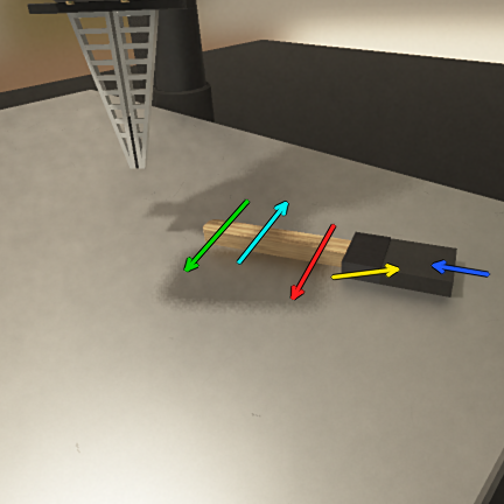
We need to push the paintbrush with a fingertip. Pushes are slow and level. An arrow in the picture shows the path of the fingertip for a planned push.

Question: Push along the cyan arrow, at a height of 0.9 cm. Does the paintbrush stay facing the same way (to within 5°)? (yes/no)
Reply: no
